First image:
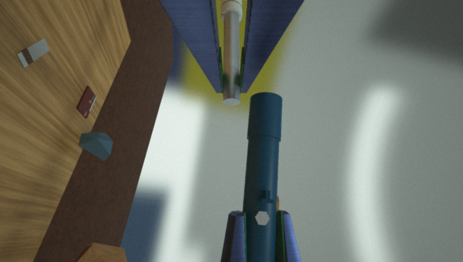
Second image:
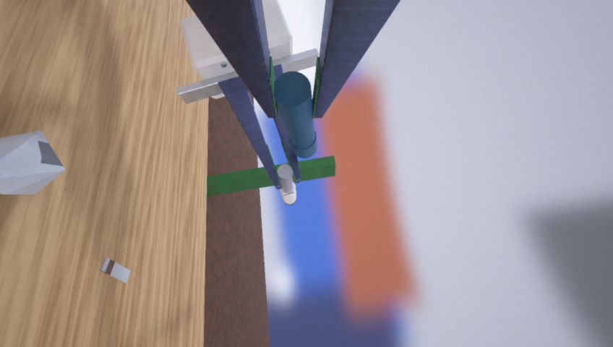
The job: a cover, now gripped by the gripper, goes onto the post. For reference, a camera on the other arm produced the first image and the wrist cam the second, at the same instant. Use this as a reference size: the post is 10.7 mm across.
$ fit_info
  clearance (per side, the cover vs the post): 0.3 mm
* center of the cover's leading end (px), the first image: (266, 99)
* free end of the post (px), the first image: (231, 102)
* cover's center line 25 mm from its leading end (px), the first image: (263, 142)
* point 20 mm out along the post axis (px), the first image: (231, 133)
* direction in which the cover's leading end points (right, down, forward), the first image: [0.10, -0.96, 0.27]
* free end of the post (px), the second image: (284, 171)
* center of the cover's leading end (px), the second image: (304, 146)
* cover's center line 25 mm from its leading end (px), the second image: (302, 135)
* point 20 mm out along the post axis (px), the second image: (283, 163)
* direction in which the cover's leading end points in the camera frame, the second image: [0.06, 0.19, 0.98]
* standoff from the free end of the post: 4 mm
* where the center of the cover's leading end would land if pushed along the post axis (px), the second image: (304, 148)
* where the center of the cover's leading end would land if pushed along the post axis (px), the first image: (265, 93)
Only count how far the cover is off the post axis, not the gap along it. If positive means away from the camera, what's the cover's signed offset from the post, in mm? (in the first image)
-10 mm
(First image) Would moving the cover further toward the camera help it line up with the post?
No
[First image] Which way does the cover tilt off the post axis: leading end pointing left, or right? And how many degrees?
6° right
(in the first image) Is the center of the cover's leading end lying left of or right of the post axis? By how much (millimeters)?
20 mm right
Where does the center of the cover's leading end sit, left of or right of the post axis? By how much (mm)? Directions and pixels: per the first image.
20 mm right
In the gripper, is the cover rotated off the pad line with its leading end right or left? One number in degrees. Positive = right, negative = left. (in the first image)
5
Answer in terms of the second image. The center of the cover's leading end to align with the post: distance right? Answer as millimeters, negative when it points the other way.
-15
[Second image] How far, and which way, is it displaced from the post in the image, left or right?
15 mm right
